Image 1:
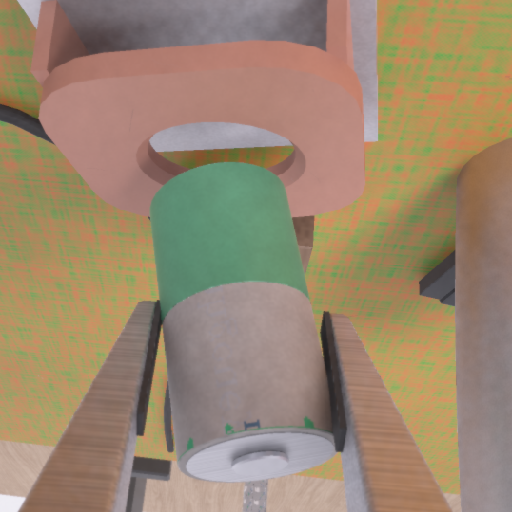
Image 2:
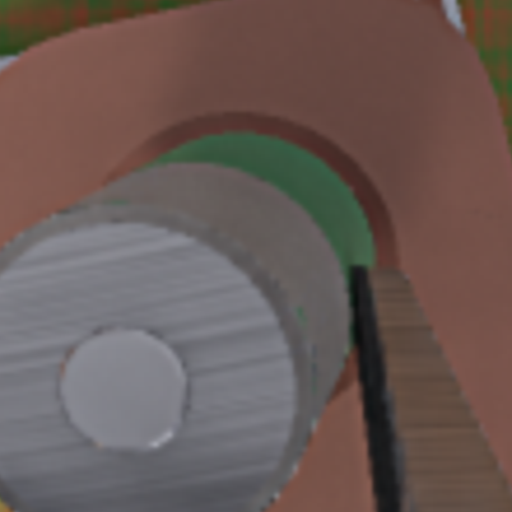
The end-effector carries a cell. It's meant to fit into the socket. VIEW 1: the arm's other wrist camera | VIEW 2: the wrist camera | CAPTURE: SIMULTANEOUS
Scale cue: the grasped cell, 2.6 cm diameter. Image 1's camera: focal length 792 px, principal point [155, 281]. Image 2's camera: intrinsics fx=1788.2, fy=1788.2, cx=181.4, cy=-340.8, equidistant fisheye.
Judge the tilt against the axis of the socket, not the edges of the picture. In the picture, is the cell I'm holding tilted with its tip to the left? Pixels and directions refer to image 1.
Yes

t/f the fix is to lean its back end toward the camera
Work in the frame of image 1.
false

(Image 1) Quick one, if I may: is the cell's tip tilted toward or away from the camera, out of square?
Away
